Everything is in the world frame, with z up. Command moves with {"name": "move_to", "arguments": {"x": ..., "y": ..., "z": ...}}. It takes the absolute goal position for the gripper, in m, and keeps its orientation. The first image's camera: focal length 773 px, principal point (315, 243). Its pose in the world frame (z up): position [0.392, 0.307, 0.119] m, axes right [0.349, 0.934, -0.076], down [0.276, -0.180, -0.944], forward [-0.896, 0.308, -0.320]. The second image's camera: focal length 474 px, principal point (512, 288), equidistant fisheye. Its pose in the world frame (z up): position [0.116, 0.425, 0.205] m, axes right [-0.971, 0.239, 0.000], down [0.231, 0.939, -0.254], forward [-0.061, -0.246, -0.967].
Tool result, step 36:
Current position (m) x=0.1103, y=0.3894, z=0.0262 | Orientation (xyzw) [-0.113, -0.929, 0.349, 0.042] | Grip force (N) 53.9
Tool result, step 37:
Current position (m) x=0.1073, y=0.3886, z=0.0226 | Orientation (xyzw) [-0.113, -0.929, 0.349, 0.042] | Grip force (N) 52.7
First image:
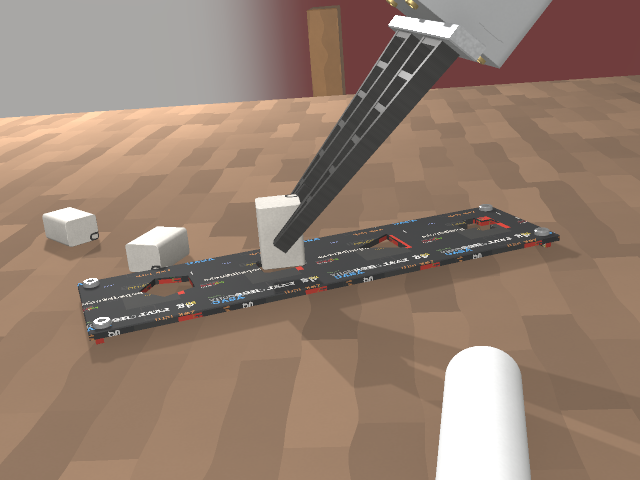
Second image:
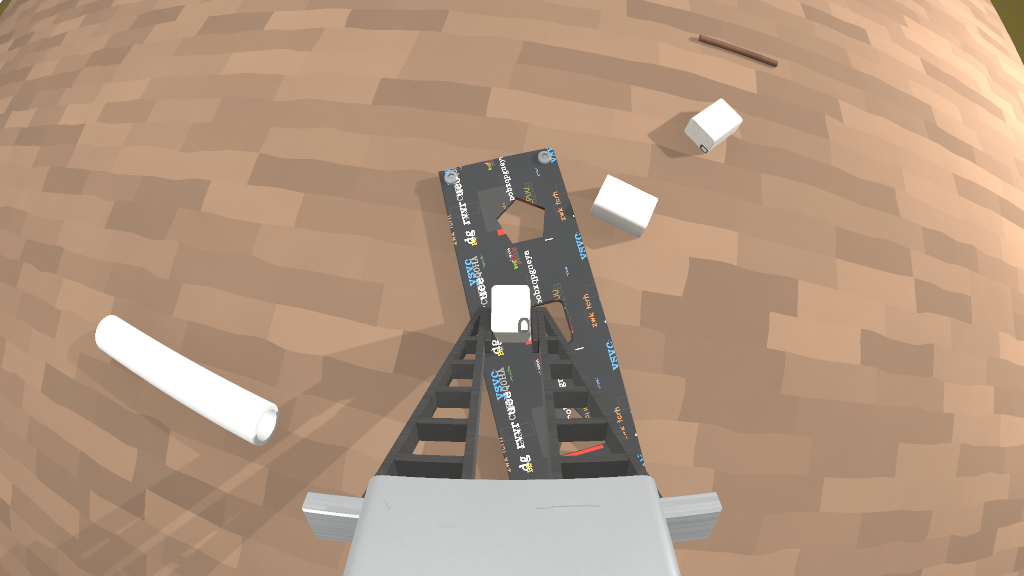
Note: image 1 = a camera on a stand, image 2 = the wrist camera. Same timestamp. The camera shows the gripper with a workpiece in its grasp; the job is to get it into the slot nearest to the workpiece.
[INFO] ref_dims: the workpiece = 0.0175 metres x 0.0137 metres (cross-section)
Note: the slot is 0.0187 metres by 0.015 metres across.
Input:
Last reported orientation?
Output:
[-0.113, -0.929, 0.349, 0.042]
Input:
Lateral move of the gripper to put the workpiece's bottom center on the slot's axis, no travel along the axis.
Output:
{"name": "move_to", "arguments": {"x": 0.0921, "y": 0.3921, "z": 0.0226}}
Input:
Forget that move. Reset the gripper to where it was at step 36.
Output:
{"name": "move_to", "arguments": {"x": 0.1103, "y": 0.3894, "z": 0.0262}}
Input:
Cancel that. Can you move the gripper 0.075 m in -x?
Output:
{"name": "move_to", "arguments": {"x": 0.0323, "y": 0.3886, "z": 0.0226}}
